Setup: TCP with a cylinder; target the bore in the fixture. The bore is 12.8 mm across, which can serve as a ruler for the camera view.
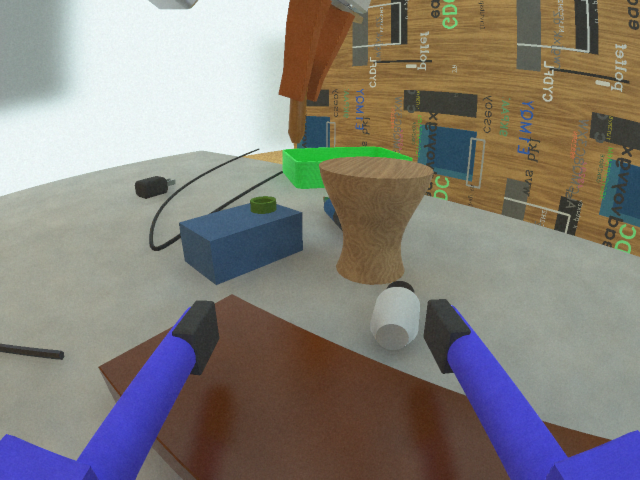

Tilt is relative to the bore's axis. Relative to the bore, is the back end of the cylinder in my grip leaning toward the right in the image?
Yes
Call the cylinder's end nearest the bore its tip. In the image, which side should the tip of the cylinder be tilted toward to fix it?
Right
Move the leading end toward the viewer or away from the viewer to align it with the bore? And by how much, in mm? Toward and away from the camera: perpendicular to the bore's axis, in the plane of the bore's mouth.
Hard to tell from this view: probably between 22 mm toward and 11 mm toward. A closer look or another angle would help.
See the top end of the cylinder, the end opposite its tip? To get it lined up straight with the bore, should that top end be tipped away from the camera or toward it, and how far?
Toward the camera, 7 degrees.
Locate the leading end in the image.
(295, 143)
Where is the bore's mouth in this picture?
(263, 199)
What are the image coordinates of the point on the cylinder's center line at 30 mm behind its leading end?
(298, 102)
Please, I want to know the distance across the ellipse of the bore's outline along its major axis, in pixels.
18 px
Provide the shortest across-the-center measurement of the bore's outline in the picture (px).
5 px
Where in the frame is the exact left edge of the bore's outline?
(253, 200)
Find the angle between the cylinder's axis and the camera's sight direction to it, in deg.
90°
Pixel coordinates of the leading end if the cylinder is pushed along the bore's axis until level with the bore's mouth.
(296, 192)
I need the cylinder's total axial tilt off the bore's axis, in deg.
8°
